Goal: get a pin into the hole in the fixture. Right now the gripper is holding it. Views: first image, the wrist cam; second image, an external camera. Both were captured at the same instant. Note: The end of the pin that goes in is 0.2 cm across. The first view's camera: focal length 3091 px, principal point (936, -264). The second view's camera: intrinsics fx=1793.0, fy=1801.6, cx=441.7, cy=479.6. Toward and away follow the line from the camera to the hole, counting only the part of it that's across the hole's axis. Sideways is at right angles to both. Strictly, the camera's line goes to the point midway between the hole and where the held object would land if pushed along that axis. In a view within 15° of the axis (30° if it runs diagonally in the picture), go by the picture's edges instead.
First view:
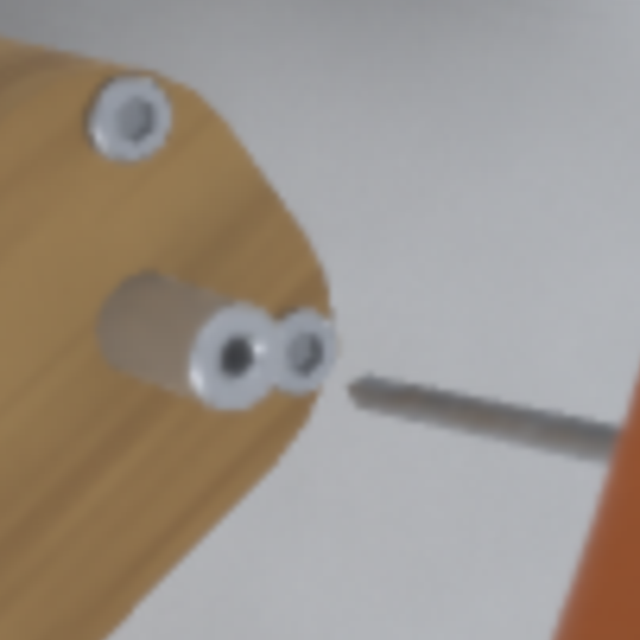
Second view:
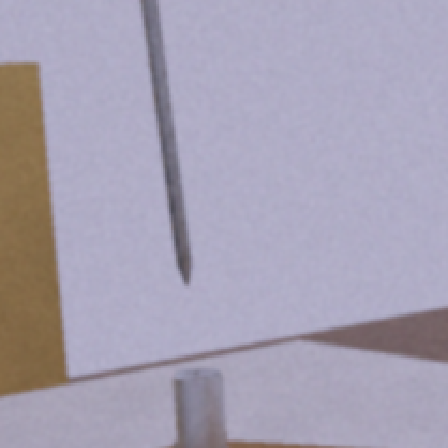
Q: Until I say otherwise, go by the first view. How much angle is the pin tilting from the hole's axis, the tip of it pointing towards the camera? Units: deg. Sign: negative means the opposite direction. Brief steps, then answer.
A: If it were straight, the pin would be seen about 34° from end-on
It's seen about 21° from end-on
Its tail end leans 34 - 21 = 13° towards the camera, so its tip points away from the camera
Answer: -13

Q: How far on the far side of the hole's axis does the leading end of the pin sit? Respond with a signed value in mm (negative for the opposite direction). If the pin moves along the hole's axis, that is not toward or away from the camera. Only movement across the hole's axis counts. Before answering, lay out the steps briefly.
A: The first view: tip at (348, 388), hole at (240, 358)
The second view: tip at (187, 286), hole at (197, 371)
Let g be the gap along the axis, d the offset away from the first view's camera, and s the offset downward in the first view
s ≈ -0.5 mm
In the first view it looks 6.7 mm out along the axis: 0.53 g + 0.85 d = 6.7
In the second view it looks 11.3 mm out along the axis: 0.98 g + 0.18 d - 0.01 s = 11.3
Solving: g = 11.4 mm, d = 0.8 mm
Answer: 0.8
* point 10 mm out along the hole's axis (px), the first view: (323, 388)
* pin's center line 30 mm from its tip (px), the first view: (551, 432)
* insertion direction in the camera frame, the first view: [-0.67, -0.03, 0.74]
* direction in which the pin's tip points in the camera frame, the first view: [-0.52, 0.10, 0.85]
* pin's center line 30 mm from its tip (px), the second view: (156, 59)
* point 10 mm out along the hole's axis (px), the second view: (191, 296)
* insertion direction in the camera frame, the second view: [0.04, 0.97, 0.25]
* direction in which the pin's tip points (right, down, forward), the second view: [0.06, 0.89, 0.46]
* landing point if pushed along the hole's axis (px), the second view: (193, 370)
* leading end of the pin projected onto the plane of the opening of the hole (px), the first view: (254, 355)

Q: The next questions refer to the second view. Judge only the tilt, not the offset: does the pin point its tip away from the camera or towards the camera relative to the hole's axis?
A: away

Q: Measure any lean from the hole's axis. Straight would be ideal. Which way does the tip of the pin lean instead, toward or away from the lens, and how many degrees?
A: Away from the lens, 13°
